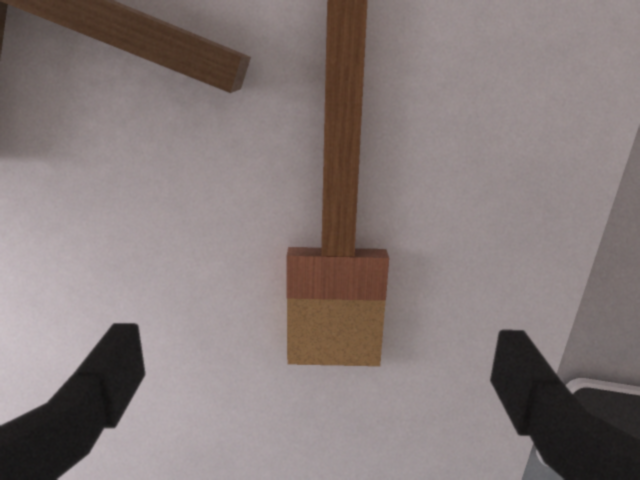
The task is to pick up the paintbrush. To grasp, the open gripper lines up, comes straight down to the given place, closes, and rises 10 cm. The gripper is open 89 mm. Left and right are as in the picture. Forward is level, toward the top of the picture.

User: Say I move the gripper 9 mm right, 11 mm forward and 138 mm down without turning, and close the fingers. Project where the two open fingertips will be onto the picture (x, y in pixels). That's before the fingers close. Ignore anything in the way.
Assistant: (252, 177) and (423, 180)

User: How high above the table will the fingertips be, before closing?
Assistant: 7 mm

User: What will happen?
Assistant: It's held firmly, and lifts cleanly.

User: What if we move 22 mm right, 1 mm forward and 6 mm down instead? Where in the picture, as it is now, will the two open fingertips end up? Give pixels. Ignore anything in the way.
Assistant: (232, 333) and (569, 339)

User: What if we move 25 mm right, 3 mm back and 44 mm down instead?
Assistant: (262, 282) and (521, 287)

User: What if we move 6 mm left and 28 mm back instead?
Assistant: (137, 435) and (459, 441)

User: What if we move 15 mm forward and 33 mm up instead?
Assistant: (64, 387) and (568, 395)

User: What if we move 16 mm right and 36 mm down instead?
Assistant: (232, 284) and (505, 289)

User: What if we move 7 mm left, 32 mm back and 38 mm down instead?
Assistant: (175, 363) and (426, 367)

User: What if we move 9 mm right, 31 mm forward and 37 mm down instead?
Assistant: (203, 191) and (496, 196)
